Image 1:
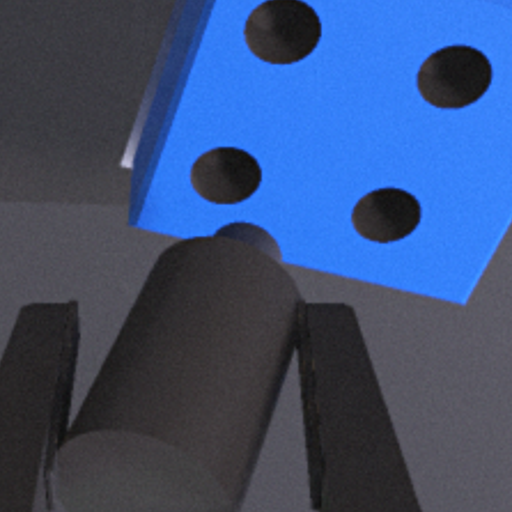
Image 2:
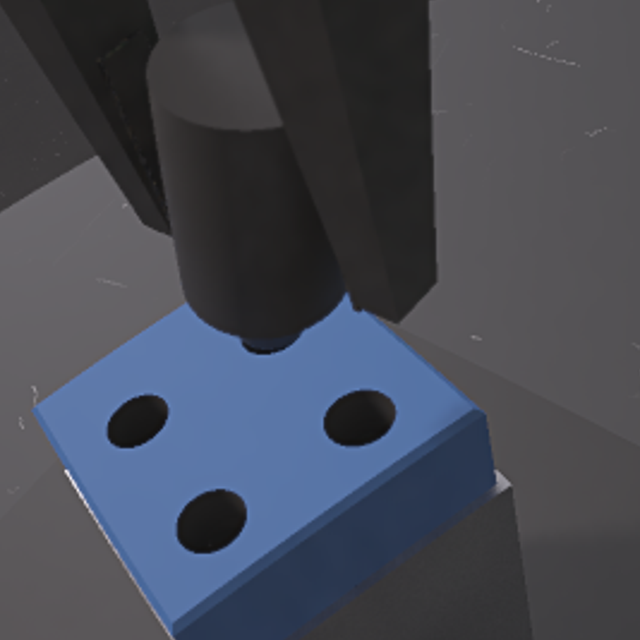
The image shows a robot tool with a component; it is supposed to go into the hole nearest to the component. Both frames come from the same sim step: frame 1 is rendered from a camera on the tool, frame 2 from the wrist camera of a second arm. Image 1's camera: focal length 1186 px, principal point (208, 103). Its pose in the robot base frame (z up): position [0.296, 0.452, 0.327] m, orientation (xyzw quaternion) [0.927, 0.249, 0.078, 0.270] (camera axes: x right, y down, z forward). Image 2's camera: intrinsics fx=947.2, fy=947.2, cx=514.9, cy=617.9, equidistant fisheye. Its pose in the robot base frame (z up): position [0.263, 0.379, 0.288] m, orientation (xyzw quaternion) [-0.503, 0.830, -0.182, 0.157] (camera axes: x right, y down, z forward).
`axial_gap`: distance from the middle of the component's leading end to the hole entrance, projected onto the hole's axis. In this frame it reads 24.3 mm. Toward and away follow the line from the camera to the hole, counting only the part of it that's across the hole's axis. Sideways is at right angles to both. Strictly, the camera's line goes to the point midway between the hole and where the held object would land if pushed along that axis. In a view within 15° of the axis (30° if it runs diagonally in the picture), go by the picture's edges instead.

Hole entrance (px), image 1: (225, 176)
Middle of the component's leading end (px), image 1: (247, 249)
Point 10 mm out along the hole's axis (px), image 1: (227, 219)
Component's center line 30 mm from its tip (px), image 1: (170, 431)
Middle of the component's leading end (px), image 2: (269, 319)
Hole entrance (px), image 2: (359, 417)
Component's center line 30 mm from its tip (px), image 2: (259, 132)
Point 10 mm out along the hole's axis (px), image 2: (343, 369)
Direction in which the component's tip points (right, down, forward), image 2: [-0.18, 0.31, 0.93]
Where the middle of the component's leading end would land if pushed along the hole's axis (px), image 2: (319, 445)
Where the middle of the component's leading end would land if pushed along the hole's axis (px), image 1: (240, 138)
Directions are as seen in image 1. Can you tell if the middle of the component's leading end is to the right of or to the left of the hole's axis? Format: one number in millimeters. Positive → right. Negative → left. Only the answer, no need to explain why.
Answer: 2.3
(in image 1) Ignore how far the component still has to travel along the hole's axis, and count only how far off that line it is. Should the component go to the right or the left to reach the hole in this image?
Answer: The left
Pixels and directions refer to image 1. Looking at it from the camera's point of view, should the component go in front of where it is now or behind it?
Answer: behind
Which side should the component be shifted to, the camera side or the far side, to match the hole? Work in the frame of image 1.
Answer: The far side, 6.4 mm.
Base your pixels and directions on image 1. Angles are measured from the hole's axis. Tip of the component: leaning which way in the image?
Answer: Right
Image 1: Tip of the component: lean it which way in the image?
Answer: Left
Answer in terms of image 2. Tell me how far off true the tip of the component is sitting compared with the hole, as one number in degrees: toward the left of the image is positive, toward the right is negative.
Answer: 10°
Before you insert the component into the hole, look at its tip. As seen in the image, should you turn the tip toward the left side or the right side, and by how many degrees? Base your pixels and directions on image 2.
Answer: The right side, 10 degrees
